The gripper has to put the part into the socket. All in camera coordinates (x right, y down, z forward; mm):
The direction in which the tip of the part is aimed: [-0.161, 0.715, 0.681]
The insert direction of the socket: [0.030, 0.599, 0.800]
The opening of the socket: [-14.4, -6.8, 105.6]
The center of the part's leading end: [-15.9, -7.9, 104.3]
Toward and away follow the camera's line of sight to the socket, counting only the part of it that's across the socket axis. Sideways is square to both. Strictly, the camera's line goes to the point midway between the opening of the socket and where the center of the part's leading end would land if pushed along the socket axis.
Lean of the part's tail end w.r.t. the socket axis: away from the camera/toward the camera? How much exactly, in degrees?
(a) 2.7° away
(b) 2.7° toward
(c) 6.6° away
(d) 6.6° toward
c
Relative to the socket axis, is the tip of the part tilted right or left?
left
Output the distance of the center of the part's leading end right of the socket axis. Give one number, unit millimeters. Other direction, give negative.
-1.4
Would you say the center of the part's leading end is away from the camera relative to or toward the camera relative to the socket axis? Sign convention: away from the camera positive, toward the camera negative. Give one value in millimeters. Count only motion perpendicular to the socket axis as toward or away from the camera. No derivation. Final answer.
0.5
